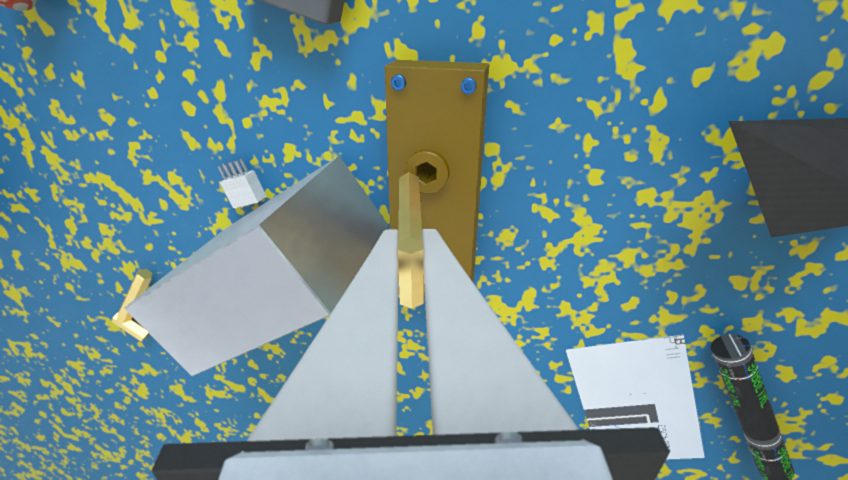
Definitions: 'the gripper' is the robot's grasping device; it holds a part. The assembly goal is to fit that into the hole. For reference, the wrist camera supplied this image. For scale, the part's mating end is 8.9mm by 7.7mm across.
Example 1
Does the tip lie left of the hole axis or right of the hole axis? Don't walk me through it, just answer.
Left
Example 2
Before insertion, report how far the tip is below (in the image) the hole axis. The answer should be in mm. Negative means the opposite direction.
3.0
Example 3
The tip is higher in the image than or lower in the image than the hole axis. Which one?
Lower
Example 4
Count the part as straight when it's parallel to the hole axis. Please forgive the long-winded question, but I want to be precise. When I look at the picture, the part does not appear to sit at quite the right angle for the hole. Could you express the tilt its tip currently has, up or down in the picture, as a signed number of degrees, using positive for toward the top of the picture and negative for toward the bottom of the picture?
+6°
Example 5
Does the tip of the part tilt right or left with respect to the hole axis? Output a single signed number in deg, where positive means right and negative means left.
-15
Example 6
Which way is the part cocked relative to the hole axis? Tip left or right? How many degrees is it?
Left, 15°
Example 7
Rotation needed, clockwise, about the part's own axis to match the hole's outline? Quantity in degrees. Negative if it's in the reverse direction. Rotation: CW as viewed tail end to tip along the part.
0
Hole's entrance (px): (426, 173)
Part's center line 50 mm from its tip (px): (410, 256)
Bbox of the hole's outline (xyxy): [416, 162, 436, 183]
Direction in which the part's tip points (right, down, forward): [-0.04, -0.57, 0.82]
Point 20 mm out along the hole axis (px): (414, 193)
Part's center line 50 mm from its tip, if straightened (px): (369, 241)
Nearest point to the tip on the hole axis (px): (424, 175)
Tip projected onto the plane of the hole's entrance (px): (410, 179)
